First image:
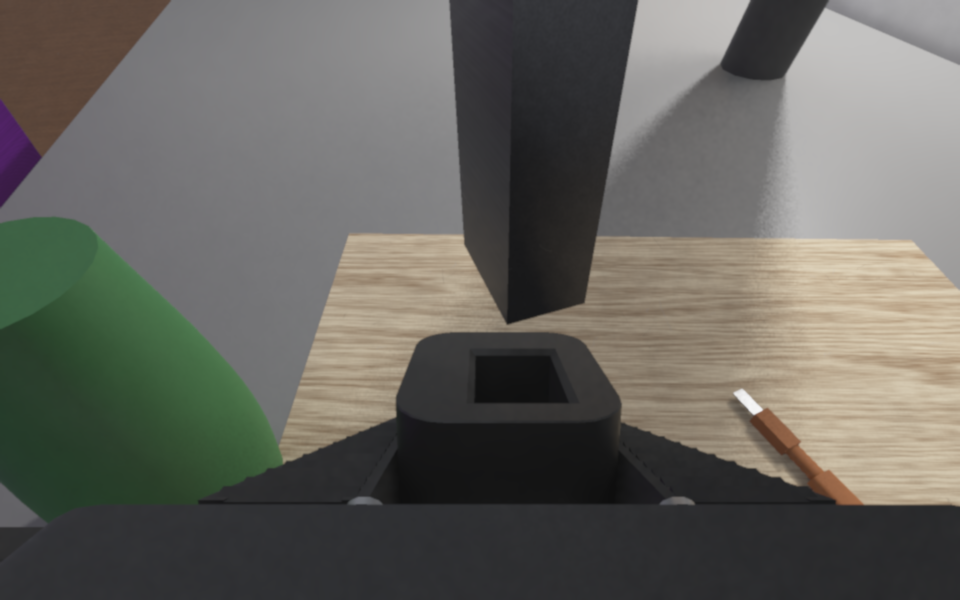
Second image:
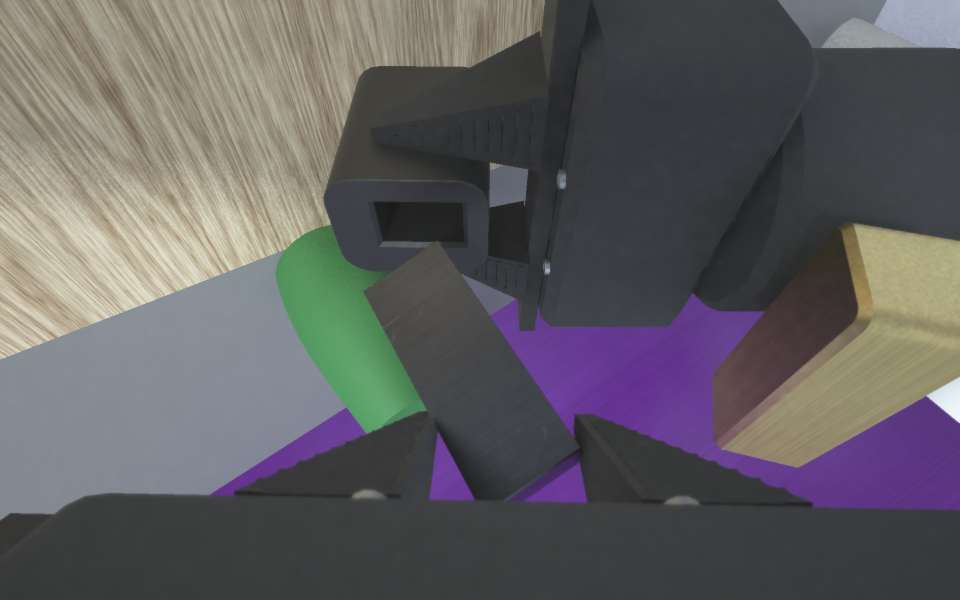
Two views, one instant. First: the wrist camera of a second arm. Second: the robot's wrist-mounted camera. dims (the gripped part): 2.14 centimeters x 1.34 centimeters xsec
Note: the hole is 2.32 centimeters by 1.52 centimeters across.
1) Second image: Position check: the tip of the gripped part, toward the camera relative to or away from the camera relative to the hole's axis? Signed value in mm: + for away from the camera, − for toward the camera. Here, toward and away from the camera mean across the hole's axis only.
-0.1
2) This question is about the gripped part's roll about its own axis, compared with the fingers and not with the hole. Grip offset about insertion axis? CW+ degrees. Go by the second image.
-18°
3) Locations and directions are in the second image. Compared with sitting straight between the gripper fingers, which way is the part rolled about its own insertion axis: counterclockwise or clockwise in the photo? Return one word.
counterclockwise
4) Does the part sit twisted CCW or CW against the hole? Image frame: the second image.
It sits twisted 19° CCW.
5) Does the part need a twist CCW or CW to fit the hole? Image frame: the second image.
It needs a 19° twist CW.
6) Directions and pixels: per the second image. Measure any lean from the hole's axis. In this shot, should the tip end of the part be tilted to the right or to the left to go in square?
It should be tilted to the right.
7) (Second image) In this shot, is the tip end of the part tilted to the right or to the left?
It's tilted to the left.
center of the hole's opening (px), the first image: (517, 372)
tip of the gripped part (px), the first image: (520, 273)
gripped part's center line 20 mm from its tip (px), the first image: (524, 169)
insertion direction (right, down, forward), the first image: [0.00, 0.97, 0.24]
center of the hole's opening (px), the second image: (420, 226)
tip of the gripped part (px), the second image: (410, 277)
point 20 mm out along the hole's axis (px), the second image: (413, 284)
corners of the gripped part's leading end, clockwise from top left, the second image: (362, 290), (436, 239), (454, 265), (387, 311)
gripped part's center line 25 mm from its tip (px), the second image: (458, 355)
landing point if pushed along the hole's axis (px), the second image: (417, 225)
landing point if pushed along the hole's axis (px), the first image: (518, 370)
